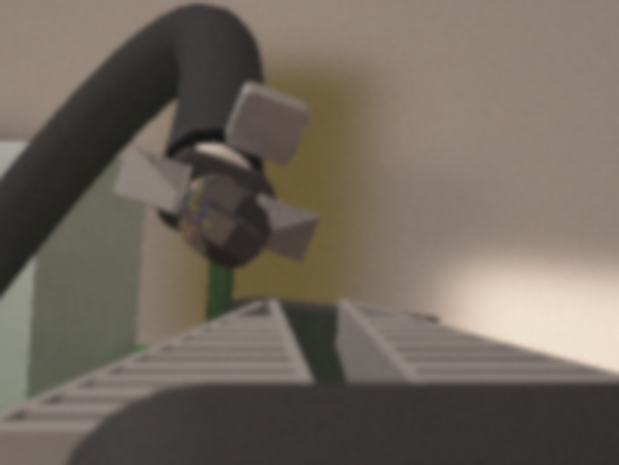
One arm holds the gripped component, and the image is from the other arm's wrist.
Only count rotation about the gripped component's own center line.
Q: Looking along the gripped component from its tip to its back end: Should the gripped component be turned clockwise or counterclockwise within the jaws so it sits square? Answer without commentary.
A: Counterclockwise

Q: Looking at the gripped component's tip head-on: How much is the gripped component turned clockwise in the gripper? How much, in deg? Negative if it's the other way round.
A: 14
